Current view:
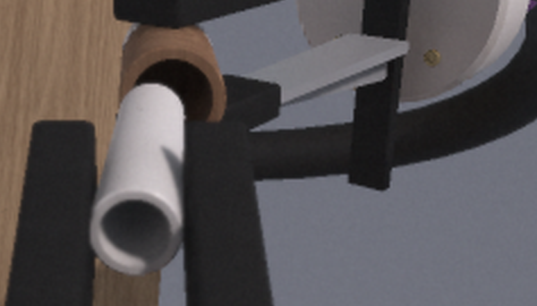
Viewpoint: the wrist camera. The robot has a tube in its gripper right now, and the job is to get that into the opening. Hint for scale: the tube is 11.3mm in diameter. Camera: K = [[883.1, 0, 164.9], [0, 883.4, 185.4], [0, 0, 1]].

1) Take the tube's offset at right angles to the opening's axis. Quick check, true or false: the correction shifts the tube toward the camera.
True
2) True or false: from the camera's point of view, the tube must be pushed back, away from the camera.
False
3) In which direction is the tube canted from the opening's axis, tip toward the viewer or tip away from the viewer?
away
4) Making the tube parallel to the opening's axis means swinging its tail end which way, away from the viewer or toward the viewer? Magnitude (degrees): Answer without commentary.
2 degrees away
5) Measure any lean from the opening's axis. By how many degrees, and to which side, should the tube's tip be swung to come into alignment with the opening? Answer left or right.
3 degrees, left
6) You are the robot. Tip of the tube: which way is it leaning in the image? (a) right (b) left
a
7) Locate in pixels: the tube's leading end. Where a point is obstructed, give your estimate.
[151, 115]
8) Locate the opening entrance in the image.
[172, 99]
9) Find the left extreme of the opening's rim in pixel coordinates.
[131, 102]
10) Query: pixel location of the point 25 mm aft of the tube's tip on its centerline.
[145, 161]
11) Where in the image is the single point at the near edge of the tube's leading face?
[148, 83]
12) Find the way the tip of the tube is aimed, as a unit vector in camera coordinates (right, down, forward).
[0.02, -0.34, 0.94]
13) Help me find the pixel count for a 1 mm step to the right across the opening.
5.6
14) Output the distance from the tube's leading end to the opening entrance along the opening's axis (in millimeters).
5
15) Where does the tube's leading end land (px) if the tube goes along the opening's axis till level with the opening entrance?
[151, 106]
